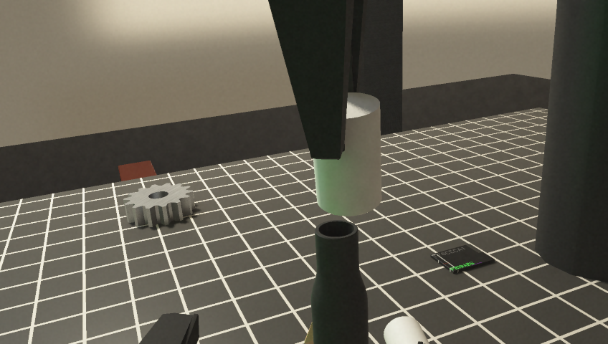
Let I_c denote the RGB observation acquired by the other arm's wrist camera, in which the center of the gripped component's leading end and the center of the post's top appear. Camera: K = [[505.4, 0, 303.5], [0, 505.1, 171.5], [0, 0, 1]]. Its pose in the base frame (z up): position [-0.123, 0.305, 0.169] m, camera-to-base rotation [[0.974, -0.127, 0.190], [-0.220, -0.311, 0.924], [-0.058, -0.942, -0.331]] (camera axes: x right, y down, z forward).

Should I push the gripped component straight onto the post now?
Not yet. Tilt the gripped component's tail end 9 degrees away from the camera, pivoting on its leading end. Move the gripped component 4 mm left and 2 mm away from the camera. Then slide it straight on.

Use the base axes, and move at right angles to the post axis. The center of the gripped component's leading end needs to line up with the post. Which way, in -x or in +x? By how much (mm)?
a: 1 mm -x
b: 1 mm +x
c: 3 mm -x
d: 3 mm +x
c

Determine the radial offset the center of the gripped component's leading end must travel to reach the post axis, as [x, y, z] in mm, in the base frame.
[-3.4, 2.9, 0.0]

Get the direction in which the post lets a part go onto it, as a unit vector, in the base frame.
[0.00, 0.00, -1.00]

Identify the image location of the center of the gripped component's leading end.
[349, 198]

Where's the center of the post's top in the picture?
[336, 228]

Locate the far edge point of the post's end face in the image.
[336, 219]

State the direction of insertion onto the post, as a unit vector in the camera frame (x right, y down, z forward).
[0.06, 0.94, 0.33]

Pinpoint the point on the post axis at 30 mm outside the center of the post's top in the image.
[332, 132]

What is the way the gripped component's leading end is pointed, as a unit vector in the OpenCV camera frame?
[0.09, 0.87, 0.48]

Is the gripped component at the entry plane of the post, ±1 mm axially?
No

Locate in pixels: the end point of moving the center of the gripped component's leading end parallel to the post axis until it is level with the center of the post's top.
[350, 231]

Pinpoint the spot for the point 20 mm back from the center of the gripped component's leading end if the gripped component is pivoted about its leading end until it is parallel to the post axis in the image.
[347, 132]
